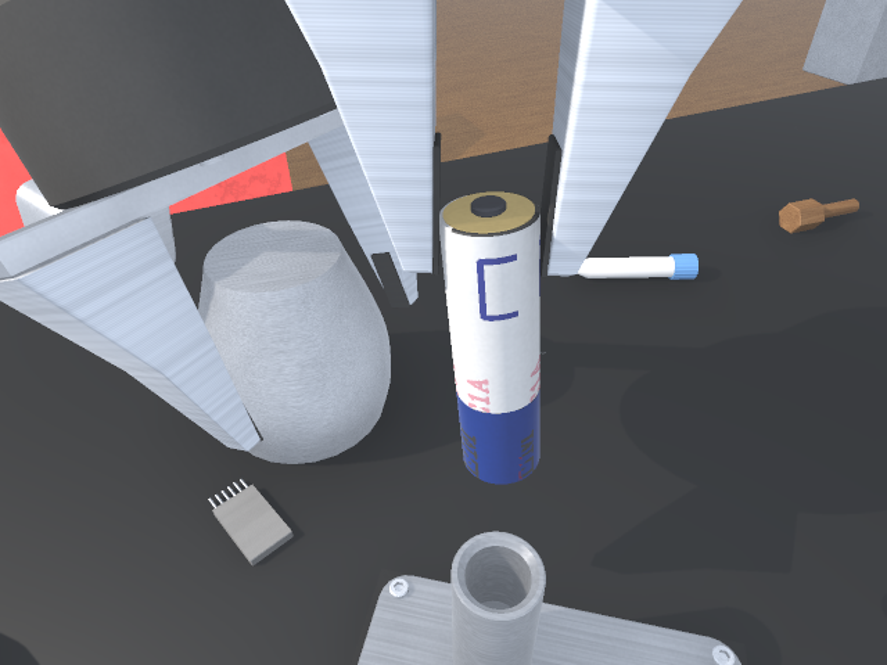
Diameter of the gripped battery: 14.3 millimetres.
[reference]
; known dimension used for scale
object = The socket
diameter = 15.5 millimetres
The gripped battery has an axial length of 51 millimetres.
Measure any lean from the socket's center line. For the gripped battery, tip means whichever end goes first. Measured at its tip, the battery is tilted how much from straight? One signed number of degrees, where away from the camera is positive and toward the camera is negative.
-2.6°

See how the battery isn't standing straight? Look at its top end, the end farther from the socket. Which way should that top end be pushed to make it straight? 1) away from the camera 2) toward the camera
2

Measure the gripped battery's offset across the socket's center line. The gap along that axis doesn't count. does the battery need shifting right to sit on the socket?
yes

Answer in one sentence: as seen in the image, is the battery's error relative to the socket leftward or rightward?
Its error is leftward.

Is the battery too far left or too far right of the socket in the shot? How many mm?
Left, 1.1 mm

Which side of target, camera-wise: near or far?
Far.

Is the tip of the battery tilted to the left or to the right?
The tip is tilted to the right.
